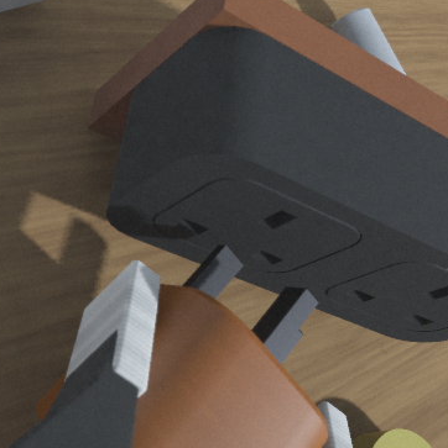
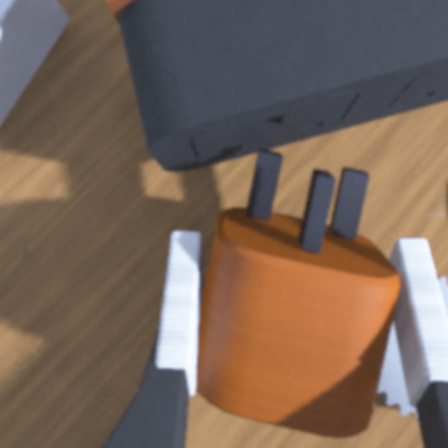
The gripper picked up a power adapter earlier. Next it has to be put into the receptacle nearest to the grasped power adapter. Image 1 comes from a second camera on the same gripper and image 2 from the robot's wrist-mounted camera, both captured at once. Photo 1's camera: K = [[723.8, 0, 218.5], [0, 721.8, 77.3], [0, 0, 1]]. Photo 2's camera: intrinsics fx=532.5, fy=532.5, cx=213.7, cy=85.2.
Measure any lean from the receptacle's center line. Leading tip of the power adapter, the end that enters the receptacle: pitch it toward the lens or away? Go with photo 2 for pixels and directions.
Away
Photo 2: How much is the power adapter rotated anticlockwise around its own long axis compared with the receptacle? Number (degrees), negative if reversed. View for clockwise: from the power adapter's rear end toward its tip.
0
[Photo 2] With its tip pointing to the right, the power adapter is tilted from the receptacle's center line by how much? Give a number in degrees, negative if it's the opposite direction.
30
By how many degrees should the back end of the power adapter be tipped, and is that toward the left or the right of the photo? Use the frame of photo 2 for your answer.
30°, toward the right.
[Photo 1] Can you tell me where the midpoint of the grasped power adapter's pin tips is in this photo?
[284, 290]
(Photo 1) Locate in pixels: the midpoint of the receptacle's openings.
[255, 230]
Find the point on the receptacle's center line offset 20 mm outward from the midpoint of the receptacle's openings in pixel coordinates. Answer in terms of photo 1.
[248, 318]
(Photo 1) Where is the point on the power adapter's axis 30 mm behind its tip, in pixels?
[194, 404]
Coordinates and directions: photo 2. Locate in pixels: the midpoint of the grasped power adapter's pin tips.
[319, 166]
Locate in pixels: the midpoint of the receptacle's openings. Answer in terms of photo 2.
[272, 129]
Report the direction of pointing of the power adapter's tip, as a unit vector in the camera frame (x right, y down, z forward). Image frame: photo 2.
[0.21, -0.98, -0.02]
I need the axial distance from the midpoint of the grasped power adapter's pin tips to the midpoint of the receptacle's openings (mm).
12.0 mm
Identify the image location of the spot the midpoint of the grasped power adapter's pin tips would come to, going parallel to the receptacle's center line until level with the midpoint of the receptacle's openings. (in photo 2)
[303, 119]
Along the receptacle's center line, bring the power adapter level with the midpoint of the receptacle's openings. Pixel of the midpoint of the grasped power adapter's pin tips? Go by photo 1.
[286, 240]
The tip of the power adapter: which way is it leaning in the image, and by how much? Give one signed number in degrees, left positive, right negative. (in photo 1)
-34°
